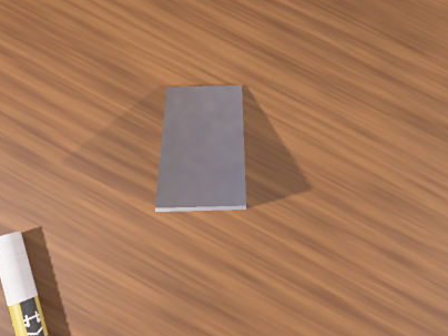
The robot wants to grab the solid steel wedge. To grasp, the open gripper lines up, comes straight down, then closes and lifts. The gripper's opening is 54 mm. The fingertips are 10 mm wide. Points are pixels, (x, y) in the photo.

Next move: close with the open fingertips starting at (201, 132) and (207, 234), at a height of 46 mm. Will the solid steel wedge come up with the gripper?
No
